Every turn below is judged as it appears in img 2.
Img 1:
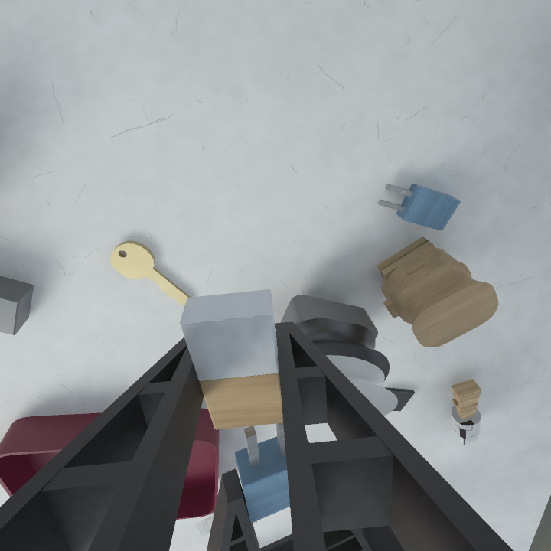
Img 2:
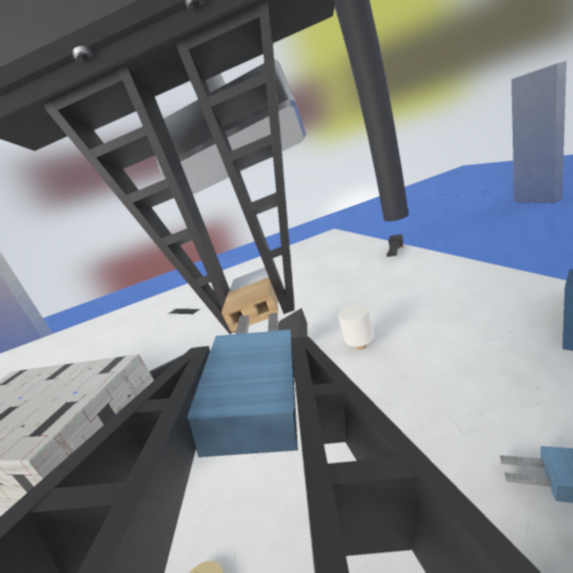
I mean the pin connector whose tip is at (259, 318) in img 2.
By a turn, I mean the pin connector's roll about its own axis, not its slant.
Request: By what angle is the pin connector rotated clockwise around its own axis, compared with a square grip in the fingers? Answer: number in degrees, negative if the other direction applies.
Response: 0.0
